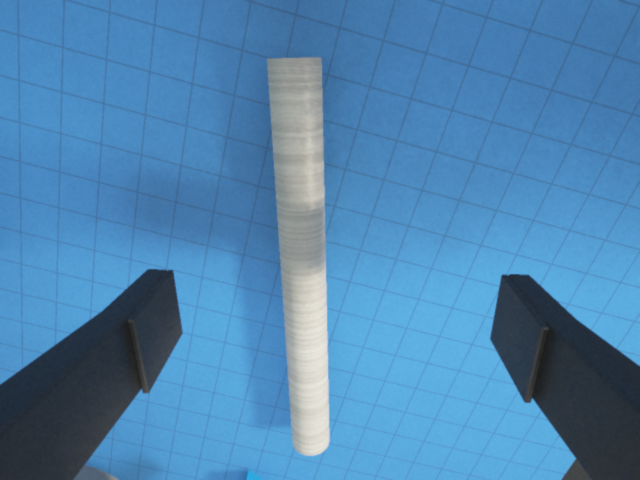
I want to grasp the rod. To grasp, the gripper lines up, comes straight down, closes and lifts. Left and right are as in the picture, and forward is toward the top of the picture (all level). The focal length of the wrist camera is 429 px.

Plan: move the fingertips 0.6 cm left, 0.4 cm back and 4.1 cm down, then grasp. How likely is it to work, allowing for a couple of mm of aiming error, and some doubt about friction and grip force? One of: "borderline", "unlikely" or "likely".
likely
